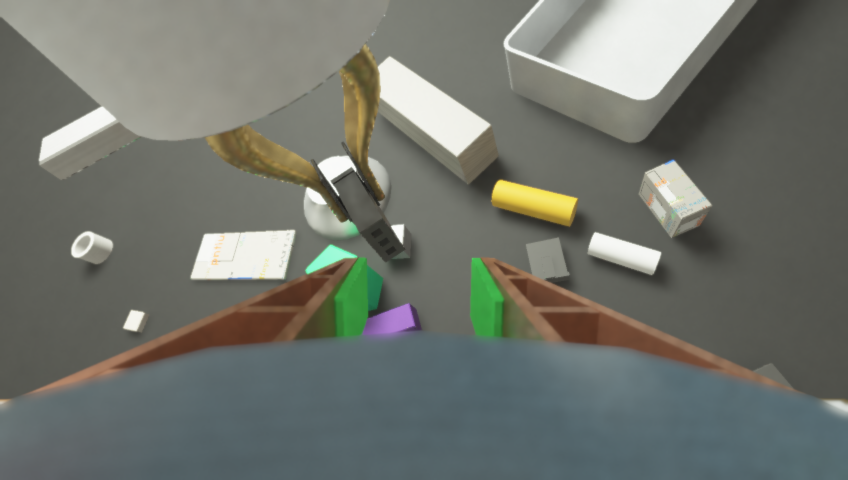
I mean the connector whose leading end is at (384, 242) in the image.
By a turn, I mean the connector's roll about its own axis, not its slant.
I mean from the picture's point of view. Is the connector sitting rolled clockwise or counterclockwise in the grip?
counterclockwise
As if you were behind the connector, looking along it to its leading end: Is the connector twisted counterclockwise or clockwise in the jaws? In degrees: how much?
4° clockwise
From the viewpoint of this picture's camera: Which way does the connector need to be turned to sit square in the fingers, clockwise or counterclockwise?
clockwise
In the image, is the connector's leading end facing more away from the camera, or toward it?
toward
